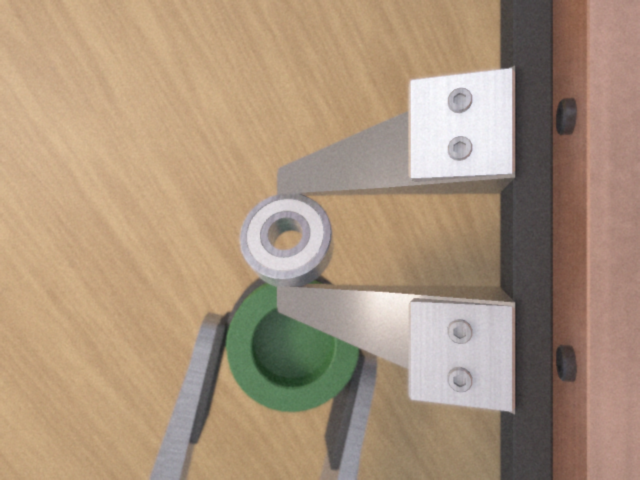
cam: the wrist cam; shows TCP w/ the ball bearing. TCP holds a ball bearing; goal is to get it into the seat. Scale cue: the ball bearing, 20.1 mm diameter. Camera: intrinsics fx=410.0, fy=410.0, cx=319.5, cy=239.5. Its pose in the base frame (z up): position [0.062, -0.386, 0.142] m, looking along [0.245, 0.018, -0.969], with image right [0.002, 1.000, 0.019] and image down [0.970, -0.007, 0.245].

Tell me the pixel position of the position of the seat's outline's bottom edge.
[293, 387]
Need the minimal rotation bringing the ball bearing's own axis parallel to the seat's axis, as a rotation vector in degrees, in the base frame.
[-10, 22, -4]
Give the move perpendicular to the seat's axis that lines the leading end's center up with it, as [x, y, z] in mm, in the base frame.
[24.2, 0.8, 6.0]
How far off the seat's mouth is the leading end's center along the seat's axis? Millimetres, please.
Can't tell exactly from nearly end-on: about 4 to 16 mm. A side view would help.
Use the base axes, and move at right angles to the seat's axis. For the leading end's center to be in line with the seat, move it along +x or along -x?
+x
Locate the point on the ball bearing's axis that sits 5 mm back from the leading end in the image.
[286, 237]
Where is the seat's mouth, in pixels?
[293, 346]
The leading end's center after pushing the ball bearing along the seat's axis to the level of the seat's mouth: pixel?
[290, 245]
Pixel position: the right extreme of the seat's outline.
[335, 345]
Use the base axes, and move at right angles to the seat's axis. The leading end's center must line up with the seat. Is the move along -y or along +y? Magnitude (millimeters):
+y, 0.8 mm
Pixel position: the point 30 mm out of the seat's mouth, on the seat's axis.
[299, 390]
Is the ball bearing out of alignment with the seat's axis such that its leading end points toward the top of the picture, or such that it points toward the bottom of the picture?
down
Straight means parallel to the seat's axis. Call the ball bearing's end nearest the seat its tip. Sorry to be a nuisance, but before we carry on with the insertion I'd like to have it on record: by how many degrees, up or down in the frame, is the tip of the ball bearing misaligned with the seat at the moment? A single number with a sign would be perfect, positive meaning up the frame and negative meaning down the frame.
-22.3°
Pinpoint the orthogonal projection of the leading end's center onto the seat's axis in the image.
[294, 354]
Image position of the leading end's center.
[290, 246]
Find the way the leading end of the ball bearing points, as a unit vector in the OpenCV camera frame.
[0.10, 0.38, 0.92]
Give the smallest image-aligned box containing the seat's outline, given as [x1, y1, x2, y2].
[252, 304, 335, 387]
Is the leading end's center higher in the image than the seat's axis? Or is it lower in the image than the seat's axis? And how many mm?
higher, 25.0 mm
